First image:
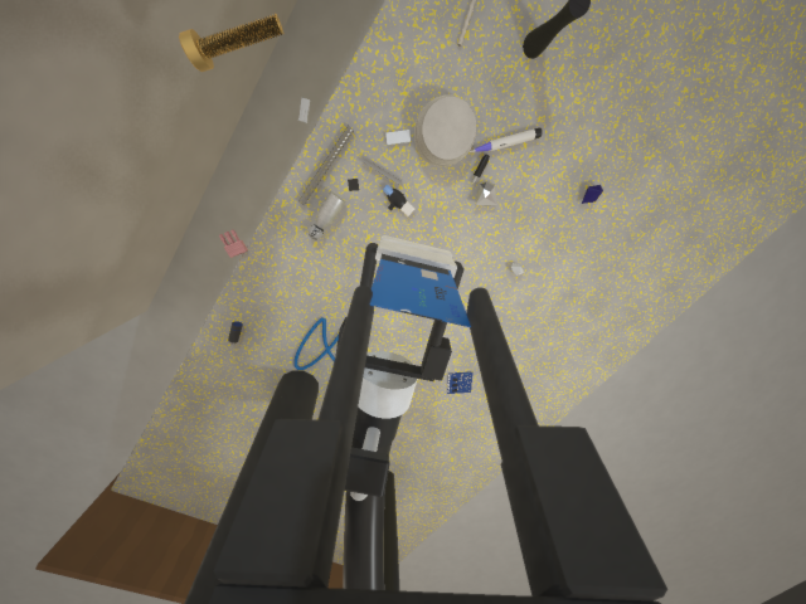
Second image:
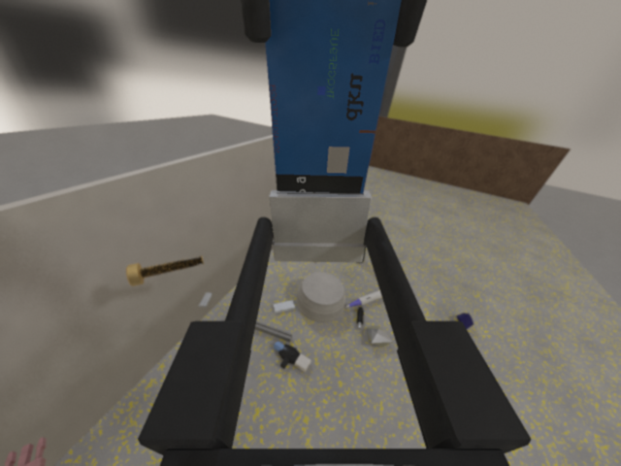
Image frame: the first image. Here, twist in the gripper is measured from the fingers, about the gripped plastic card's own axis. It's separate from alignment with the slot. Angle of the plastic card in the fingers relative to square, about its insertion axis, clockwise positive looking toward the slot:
+13°
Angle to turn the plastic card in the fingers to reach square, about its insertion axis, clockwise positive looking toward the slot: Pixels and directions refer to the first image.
-13°
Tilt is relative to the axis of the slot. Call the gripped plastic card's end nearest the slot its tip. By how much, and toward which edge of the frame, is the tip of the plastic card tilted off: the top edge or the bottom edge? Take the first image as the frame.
4° toward the top edge
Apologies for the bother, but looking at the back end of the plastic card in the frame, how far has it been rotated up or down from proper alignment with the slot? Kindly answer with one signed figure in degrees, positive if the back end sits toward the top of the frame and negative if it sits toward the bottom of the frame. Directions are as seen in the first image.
-4°
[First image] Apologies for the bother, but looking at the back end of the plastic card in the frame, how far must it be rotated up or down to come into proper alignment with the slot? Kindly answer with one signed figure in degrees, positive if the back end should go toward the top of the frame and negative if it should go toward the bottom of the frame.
+4°
